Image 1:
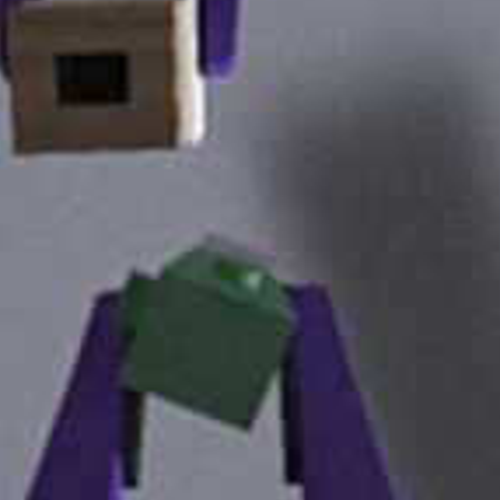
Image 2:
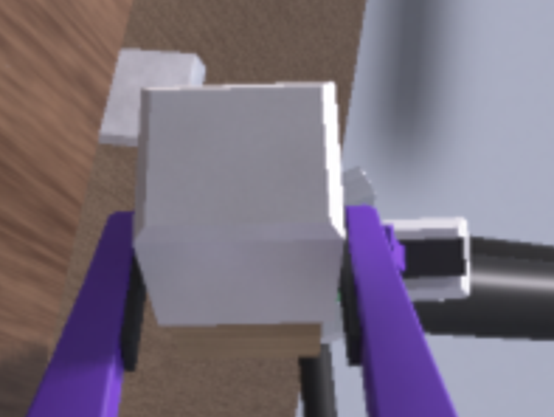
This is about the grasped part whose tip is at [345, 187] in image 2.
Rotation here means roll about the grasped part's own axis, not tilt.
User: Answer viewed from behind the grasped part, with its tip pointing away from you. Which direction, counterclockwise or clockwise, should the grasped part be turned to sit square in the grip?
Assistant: Counterclockwise

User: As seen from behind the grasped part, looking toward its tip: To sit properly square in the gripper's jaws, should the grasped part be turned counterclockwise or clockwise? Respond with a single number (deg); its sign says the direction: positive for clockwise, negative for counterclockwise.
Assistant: -23
